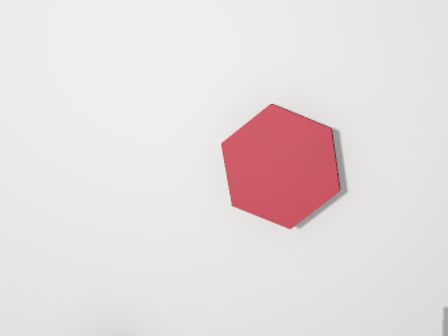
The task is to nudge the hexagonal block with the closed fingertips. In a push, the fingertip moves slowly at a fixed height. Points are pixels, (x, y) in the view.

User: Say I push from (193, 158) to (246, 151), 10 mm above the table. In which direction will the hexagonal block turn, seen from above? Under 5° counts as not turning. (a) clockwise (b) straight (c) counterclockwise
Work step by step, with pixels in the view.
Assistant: In the view, it goes mostly right.
The center of mass is at (282, 166).
The push's line passes above the center of mass.
Pushing right, above the center of mass, turns it clockwise.
Answer: a
